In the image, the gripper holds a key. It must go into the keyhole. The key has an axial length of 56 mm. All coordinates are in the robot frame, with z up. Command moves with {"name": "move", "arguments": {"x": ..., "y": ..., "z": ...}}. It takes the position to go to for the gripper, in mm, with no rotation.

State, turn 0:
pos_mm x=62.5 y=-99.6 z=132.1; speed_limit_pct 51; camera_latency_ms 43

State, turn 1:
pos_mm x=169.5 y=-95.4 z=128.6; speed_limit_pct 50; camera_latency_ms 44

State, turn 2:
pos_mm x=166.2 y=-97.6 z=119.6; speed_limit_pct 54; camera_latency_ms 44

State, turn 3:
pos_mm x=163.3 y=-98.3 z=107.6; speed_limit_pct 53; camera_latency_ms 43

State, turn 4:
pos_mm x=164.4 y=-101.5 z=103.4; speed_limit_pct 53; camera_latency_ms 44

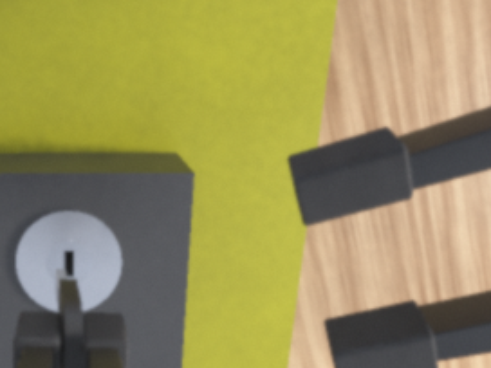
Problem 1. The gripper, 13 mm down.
{"name": "move", "arguments": {"x": 164.4, "y": -101.5, "z": 90.4}}

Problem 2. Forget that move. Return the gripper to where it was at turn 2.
{"name": "move", "arguments": {"x": 166.2, "y": -97.6, "z": 119.6}}
